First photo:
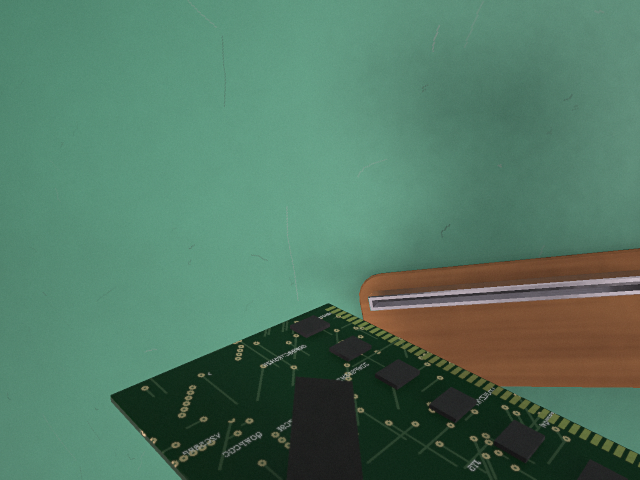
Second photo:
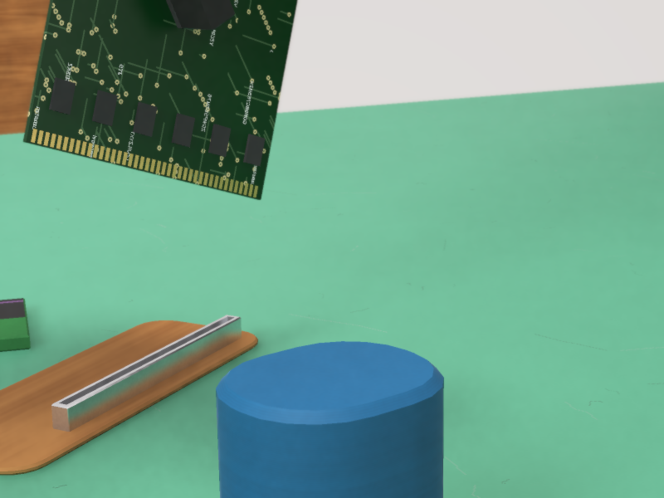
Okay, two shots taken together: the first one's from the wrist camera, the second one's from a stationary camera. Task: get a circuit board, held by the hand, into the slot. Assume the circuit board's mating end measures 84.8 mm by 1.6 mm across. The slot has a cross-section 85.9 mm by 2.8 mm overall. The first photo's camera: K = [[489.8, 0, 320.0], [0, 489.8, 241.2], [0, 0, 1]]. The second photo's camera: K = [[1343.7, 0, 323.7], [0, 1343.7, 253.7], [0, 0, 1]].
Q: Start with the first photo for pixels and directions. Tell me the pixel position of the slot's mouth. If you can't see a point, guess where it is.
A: (493, 295)
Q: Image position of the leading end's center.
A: (459, 369)
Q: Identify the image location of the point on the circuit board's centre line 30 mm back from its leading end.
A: (381, 428)
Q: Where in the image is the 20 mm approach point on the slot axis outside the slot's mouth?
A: (487, 316)
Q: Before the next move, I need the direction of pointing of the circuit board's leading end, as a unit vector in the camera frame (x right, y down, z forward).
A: [0.70, -0.20, 0.69]
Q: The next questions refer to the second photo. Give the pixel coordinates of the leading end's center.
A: (150, 173)
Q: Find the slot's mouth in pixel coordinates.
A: (154, 356)
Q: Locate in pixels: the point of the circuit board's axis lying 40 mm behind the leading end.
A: (176, 36)
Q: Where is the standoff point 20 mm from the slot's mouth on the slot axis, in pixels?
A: (151, 291)
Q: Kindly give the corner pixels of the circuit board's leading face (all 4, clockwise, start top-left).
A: (29, 143), (32, 143), (256, 199), (252, 198)
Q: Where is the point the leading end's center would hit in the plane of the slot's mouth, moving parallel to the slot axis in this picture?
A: (159, 353)
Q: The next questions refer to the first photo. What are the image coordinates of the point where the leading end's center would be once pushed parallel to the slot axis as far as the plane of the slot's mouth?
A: (485, 296)
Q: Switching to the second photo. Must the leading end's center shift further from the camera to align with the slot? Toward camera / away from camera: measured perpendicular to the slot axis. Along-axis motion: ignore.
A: no
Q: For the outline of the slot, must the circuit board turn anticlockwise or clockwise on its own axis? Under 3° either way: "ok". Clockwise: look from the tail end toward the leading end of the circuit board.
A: anticlockwise
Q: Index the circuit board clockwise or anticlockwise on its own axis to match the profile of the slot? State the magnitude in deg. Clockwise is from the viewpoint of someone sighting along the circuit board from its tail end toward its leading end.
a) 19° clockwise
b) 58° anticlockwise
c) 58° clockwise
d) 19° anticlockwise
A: d
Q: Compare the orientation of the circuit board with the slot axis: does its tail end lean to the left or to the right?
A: right
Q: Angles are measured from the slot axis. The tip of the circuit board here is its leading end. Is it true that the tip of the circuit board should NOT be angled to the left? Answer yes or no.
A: yes
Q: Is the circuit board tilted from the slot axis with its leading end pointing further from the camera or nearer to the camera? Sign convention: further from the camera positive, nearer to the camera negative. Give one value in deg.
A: -15
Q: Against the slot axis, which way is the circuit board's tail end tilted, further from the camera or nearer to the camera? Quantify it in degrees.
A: further, 15°
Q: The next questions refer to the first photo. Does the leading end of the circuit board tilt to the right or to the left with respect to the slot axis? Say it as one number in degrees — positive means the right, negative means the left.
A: 19
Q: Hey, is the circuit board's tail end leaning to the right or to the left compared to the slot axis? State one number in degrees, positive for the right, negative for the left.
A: -19
